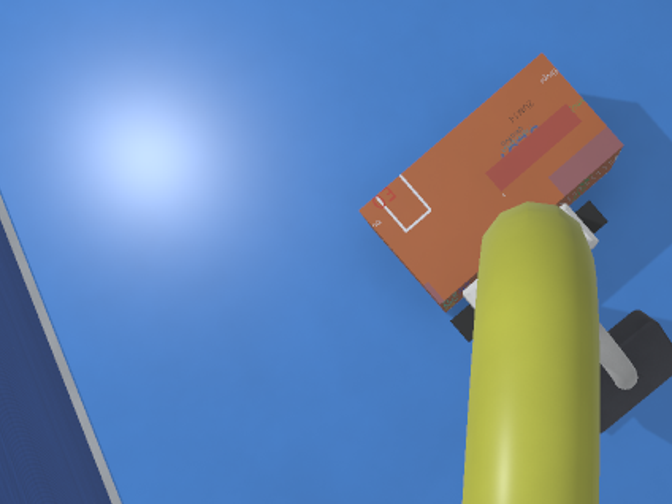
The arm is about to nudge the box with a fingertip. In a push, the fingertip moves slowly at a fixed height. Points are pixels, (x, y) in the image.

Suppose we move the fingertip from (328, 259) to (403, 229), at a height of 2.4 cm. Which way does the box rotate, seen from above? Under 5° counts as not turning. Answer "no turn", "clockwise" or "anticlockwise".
no turn
